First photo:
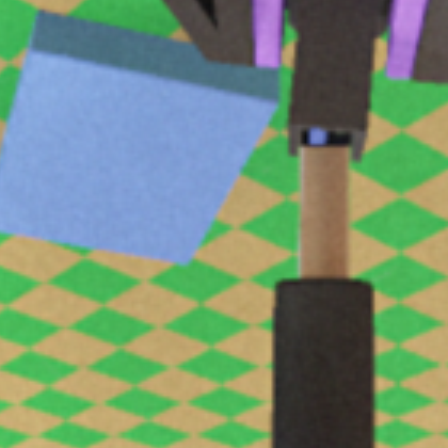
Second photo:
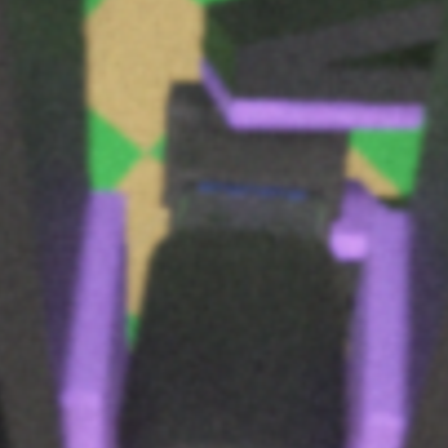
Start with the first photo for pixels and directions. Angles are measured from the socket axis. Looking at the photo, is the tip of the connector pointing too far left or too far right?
It's pointing too far left.
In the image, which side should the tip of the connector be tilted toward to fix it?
Right
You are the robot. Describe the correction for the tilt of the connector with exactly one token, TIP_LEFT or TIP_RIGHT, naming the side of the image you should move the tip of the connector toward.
TIP_RIGHT
